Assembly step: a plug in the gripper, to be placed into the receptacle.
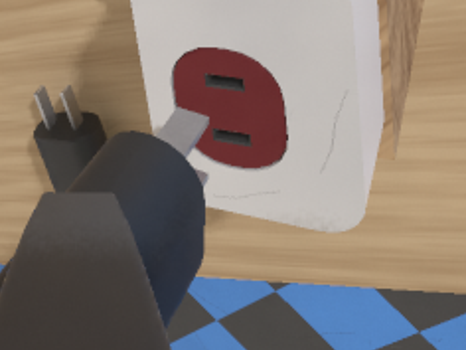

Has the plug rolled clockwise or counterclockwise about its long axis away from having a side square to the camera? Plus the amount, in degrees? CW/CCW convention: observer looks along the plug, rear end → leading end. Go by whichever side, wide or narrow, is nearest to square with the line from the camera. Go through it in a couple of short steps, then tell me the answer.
Across its leading end, its midline runs from (178, 137) to (209, 147)
Square to the camera, that would run from (179, 131) to (207, 153)
So it's rolled about 25° counterclockwise
So: Counterclockwise, 25 degrees

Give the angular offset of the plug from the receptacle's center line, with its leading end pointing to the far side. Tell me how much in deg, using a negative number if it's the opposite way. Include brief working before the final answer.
Leading end at (193, 142)
20 mm back along its center line: (145, 214)
If it were straight, that would be at (153, 220)
The difference has a component of 0.6 px to the near side
At about 4.07 px/mm, that's 0.6 / 4.07 = 0.1 mm
Its rear end leans asin(0.1 / 20) = 0° that way
So: 0

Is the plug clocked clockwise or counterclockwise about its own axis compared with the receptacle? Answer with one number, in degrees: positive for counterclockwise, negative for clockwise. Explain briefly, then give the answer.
Across its leading end, its midline runs from (178, 137) to (209, 147)
Matched to the receptacle, that would run from (178, 138) to (209, 145)
So it's rolled about 7° clockwise
So: -7

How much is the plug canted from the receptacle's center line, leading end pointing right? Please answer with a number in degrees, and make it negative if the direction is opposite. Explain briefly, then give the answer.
Leading end at (193, 142)
20 mm back along its center line: (145, 214)
If it were straight, that would be at (153, 220)
The difference has a component of 10.0 px left
At about 6.26 px/mm, that's 10.0 / 6.26 = 1.6 mm
Its rear end leans asin(1.6 / 20) = 5° that way, so its leading end points right
So: 5

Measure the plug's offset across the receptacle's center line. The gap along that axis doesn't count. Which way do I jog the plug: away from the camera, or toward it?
toward

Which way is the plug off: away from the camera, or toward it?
away
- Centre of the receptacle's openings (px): (228, 110)
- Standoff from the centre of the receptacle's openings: 9.1 mm
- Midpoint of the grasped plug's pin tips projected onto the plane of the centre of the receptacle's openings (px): (209, 112)
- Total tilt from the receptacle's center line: 5 degrees
